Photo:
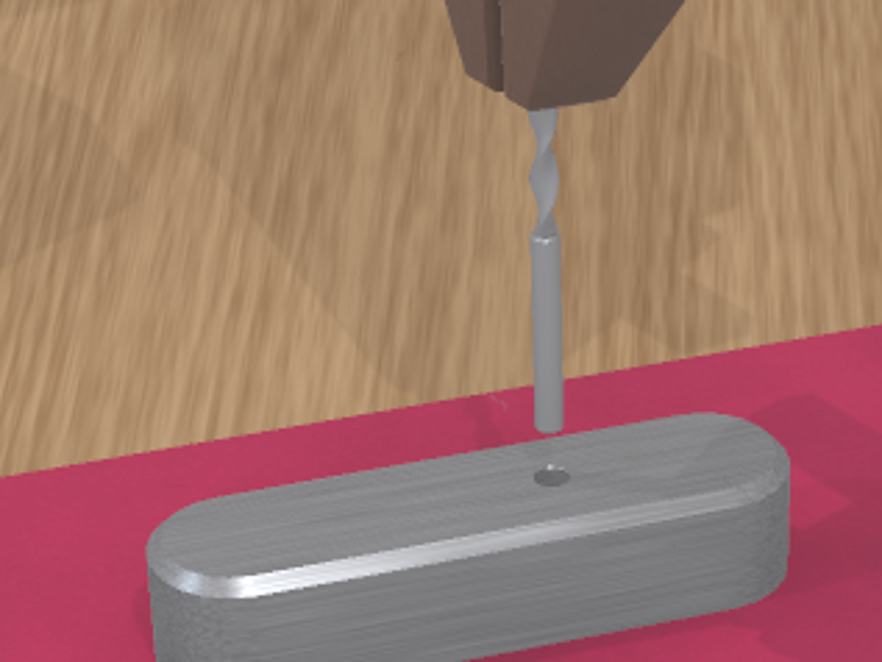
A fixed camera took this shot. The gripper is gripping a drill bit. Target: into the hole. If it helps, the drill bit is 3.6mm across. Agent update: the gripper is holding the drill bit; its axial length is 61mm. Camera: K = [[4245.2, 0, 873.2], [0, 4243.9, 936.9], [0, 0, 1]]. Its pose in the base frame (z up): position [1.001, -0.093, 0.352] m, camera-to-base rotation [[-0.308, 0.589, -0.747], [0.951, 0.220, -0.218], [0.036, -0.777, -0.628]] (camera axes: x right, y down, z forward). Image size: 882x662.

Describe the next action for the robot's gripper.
It's lined up and straight, so push it straight in.

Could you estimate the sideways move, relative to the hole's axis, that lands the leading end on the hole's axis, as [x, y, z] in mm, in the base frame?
[-0.2, 0.1, 0.0]

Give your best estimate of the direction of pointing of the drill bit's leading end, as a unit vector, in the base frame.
[-0.01, 0.00, -1.00]
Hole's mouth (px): (551, 476)
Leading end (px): (549, 427)
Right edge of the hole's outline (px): (569, 476)
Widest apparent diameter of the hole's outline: 36 px
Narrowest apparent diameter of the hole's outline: 19 px
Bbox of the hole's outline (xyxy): [533, 467, 569, 486]
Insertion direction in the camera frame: [-0.04, 0.78, 0.63]
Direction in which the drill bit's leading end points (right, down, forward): [-0.03, 0.77, 0.64]
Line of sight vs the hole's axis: 57 deg
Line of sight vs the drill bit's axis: 57 deg
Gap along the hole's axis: 7 mm
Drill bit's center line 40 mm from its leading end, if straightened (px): (545, 138)
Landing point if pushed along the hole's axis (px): (550, 477)
